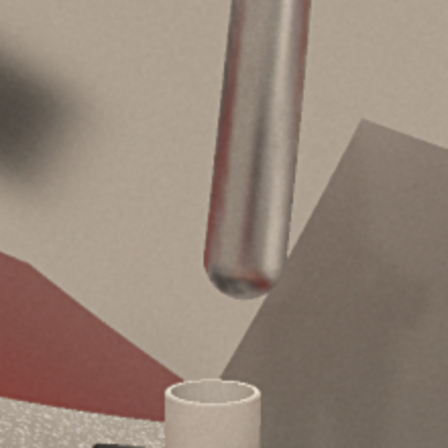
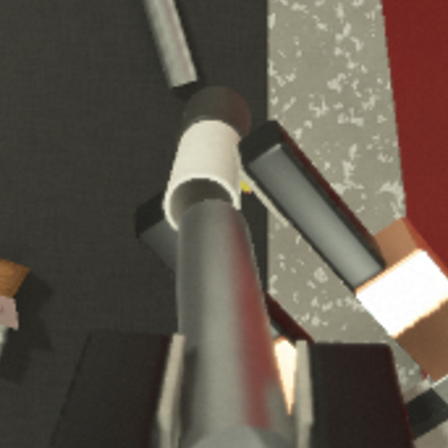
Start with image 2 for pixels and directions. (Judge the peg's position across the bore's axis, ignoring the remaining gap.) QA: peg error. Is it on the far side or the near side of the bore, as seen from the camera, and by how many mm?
Near side, 5 mm

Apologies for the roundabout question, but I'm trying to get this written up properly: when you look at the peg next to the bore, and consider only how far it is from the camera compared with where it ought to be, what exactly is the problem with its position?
It's too close to the camera

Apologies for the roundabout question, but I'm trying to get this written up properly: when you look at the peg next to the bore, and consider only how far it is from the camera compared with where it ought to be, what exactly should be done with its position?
Move it farther from the camera

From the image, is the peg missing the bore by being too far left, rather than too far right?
No

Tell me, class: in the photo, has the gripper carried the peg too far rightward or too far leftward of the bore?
It has carried it too far rightward.

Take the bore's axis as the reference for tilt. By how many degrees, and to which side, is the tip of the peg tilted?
5.2° to the left

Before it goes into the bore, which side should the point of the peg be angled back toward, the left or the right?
It should be angled back toward the right.

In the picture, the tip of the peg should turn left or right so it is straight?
right

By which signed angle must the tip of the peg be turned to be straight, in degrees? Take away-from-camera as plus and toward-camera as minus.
-3.0°
